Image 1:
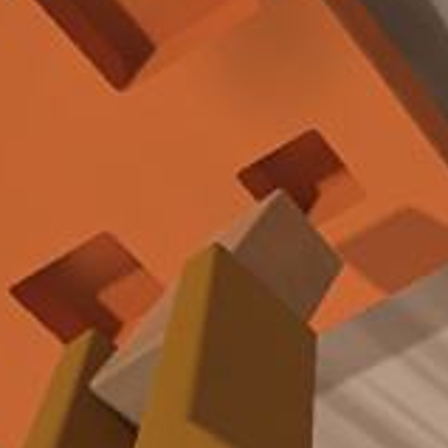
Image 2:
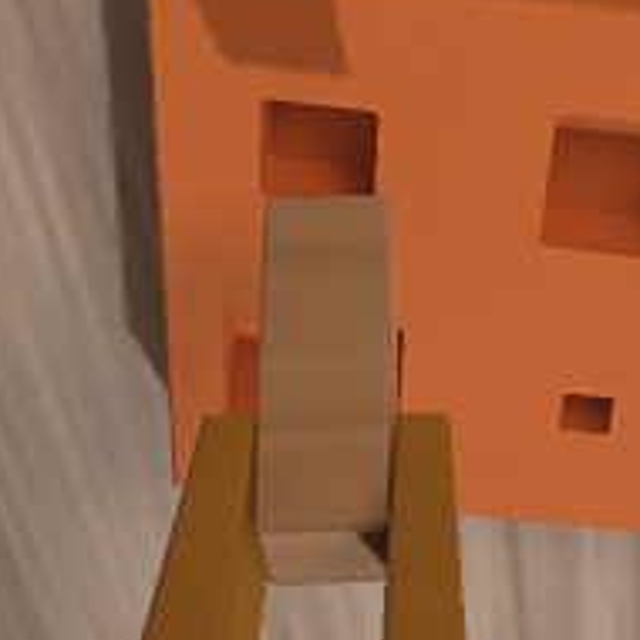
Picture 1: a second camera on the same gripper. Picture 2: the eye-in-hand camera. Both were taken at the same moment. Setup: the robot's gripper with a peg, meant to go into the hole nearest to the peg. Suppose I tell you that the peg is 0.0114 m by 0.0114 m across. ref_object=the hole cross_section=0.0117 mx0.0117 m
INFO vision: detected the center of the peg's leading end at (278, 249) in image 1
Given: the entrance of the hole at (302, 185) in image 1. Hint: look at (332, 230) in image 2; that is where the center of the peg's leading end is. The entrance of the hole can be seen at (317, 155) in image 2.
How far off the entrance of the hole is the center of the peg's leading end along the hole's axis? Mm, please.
11.4 mm
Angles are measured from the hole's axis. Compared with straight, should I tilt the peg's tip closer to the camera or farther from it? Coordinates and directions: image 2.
Farther from the camera.
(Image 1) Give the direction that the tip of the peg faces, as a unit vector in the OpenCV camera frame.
[0.18, -0.45, 0.87]
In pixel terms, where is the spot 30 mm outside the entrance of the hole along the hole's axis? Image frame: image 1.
(296, 344)
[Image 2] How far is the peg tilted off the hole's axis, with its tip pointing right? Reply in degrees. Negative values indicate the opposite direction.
-9
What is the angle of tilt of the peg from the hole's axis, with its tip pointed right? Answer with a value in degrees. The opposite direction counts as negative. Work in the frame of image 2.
-9
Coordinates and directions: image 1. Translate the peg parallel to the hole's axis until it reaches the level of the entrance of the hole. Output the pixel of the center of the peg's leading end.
(281, 194)
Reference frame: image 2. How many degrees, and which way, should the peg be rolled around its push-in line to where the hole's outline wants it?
6° clockwise.
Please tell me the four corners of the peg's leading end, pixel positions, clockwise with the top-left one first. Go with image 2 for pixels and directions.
(270, 198), (382, 194), (390, 259), (284, 263)
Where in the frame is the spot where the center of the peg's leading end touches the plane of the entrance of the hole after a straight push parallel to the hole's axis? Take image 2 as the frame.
(346, 161)
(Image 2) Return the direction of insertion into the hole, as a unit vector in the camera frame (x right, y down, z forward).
[0.02, -0.69, 0.72]
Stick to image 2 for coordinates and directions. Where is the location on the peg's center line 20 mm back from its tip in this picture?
(330, 411)
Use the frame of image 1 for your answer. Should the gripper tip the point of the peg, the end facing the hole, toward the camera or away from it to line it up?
Toward the camera
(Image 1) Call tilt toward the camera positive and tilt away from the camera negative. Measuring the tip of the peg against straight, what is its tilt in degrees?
-9°
